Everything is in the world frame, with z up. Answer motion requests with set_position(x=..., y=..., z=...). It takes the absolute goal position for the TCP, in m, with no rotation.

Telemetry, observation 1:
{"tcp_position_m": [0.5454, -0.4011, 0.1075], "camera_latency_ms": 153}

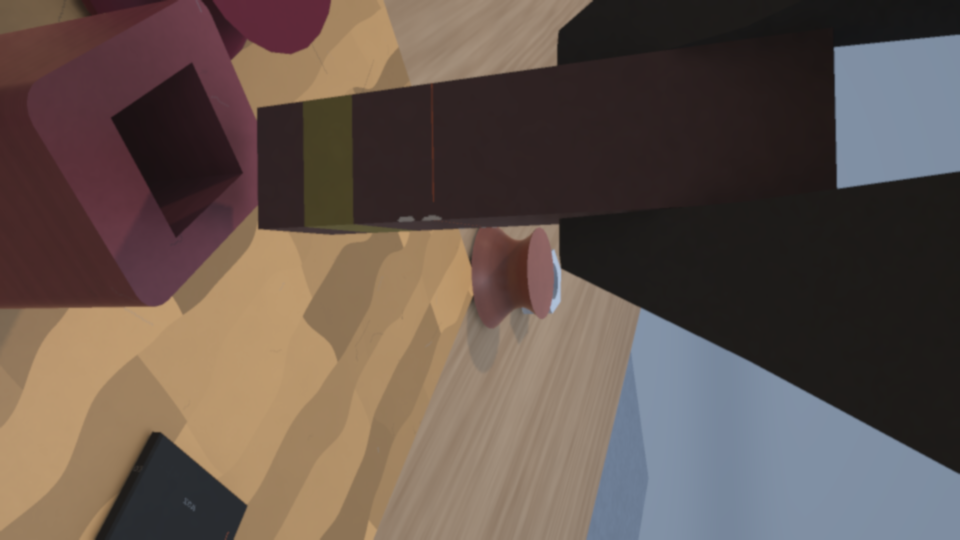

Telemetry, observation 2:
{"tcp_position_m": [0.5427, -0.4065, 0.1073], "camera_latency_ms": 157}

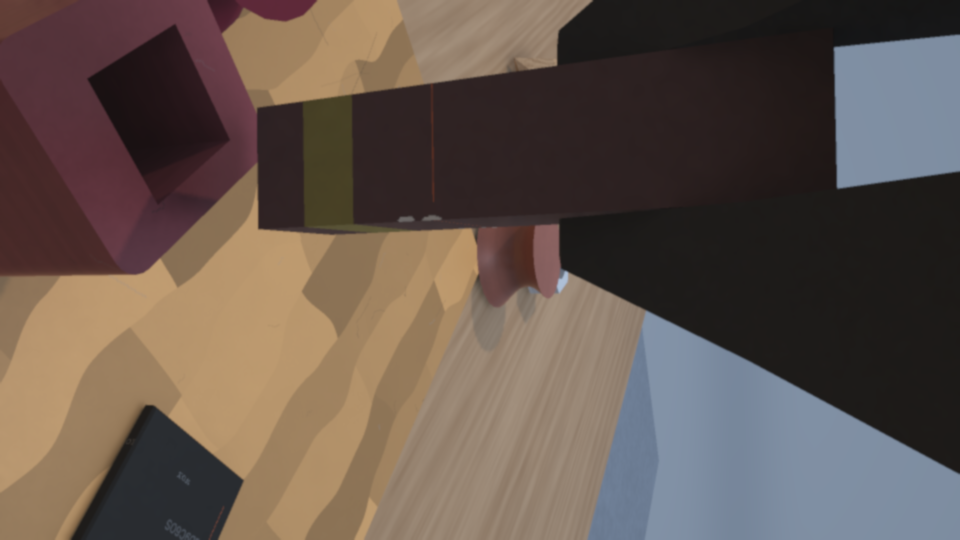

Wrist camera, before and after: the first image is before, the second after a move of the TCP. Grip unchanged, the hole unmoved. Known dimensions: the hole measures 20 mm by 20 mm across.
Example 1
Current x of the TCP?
0.5427 m
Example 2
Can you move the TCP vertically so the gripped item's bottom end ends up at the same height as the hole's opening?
set_position(x=0.5427, y=-0.4065, z=0.0939)
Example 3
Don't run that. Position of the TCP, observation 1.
[0.5454, -0.4011, 0.1075]
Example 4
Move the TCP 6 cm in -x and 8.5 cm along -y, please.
set_position(x=0.4827, y=-0.4915, z=0.1073)
